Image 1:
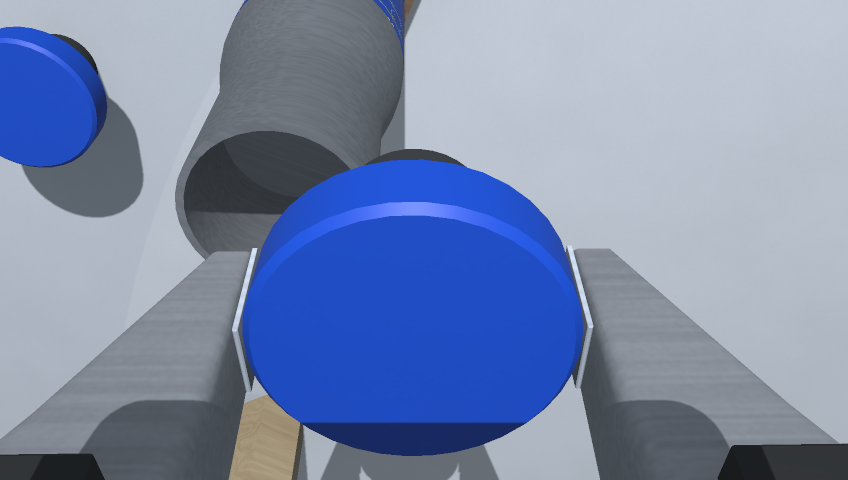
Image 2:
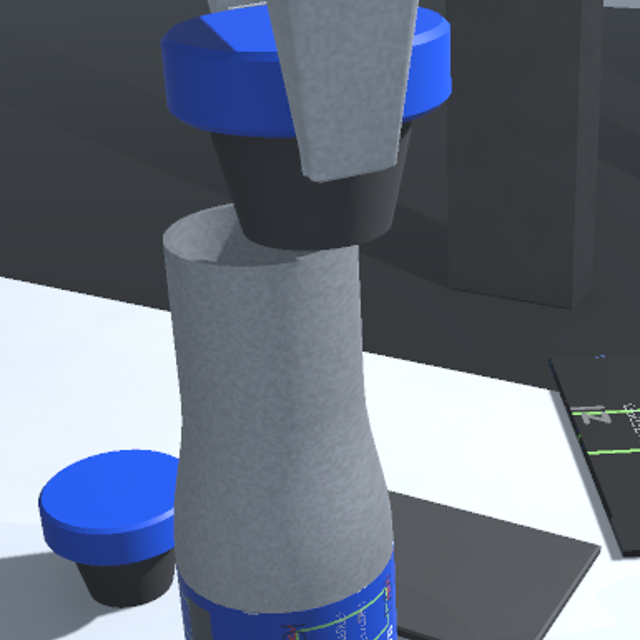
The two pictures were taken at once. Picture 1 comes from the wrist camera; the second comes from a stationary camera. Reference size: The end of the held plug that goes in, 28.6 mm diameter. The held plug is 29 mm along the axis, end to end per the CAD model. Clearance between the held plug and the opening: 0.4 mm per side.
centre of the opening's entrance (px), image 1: (276, 212)
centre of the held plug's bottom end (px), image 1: (414, 214)
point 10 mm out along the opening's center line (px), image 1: (266, 249)
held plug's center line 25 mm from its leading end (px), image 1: (413, 326)
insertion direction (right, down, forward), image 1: [-0.02, -0.58, 0.82]
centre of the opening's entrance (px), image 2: (260, 230)
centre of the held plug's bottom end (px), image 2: (317, 225)
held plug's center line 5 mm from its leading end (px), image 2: (315, 192)
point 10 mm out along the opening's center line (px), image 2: (255, 172)
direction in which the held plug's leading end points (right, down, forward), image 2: [0.04, 0.91, 0.41]
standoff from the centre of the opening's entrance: 7.7 mm
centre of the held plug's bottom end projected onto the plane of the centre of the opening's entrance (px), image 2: (320, 273)
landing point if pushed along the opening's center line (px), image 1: (414, 187)
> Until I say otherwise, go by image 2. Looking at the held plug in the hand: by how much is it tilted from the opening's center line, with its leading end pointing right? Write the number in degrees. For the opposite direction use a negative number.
0
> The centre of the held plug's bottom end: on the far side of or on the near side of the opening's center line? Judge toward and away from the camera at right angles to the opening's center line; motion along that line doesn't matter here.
near side
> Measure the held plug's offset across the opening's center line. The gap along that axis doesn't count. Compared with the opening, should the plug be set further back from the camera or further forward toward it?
Further back
